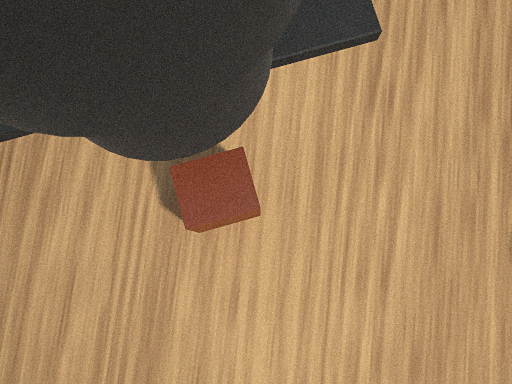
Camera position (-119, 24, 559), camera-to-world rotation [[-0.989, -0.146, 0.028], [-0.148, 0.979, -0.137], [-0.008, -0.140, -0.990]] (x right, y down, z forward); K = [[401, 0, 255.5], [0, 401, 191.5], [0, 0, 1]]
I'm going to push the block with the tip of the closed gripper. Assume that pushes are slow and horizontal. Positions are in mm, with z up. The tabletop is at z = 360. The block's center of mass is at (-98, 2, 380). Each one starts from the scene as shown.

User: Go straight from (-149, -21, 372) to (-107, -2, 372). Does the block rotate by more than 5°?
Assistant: No

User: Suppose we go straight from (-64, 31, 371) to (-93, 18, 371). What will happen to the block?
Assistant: It slides, and turns counterclockwise by about 15° (seen from above).

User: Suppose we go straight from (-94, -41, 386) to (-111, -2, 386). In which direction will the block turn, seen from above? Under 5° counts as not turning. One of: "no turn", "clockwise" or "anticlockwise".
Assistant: clockwise
